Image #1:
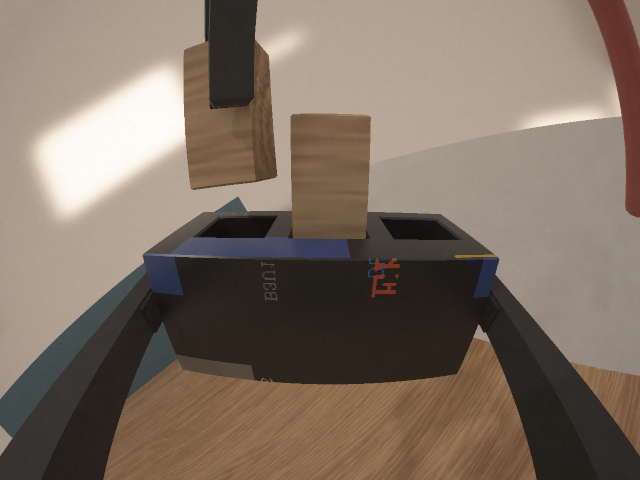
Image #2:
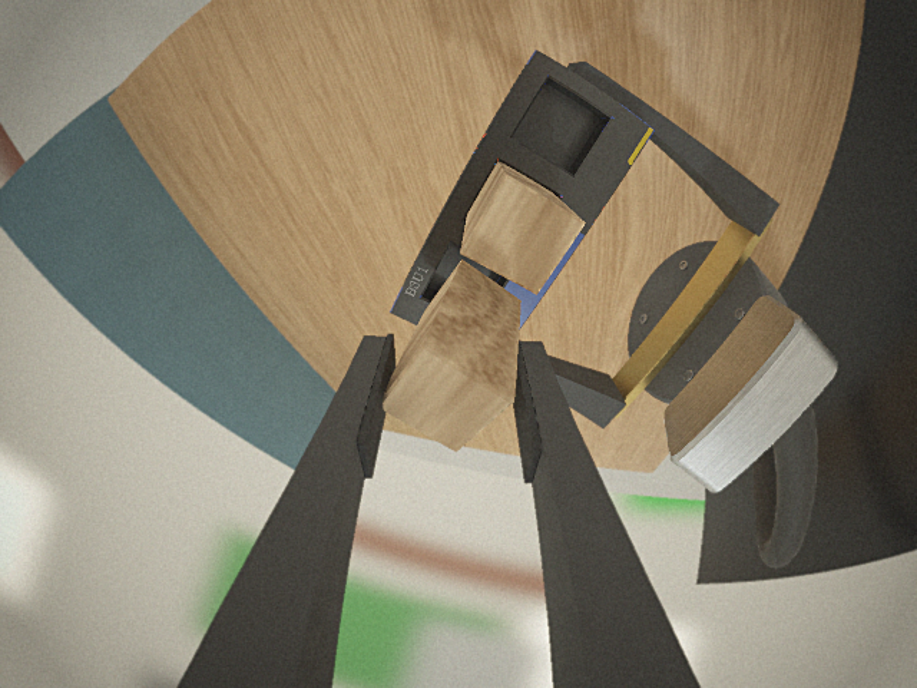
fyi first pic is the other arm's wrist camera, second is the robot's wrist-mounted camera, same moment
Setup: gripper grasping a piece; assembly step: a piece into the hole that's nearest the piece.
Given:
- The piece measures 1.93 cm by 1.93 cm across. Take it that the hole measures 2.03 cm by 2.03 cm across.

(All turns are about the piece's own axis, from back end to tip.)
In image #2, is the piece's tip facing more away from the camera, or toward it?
away
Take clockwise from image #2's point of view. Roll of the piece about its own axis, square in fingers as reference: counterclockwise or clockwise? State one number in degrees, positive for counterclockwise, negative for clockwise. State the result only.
-31
